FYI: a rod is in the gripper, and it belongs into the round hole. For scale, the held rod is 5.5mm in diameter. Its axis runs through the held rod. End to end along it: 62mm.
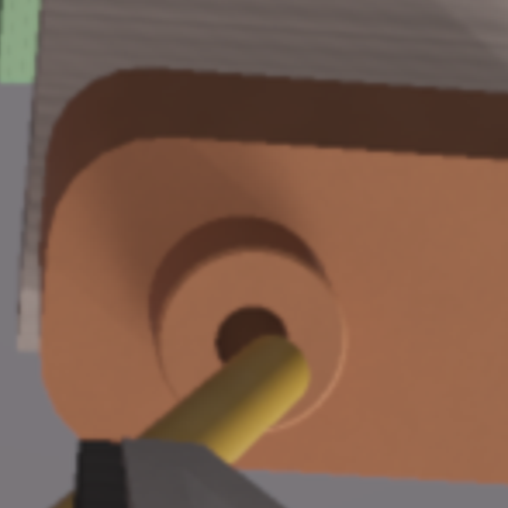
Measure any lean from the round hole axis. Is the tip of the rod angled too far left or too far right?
Too far right
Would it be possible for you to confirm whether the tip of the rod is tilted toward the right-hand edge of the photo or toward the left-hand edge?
It is tilted toward the right-hand edge.
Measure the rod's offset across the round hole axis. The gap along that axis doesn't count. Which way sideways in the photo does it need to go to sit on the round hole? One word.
left
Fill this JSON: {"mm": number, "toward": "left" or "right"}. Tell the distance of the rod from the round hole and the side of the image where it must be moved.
{"mm": 1.0, "toward": "left"}
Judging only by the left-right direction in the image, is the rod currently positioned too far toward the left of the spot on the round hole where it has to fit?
No
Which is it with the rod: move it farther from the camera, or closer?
Move it farther from the camera, 0.9 mm.
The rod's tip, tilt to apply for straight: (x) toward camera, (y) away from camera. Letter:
x
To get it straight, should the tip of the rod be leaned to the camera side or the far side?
Lean it 9° to the camera side.
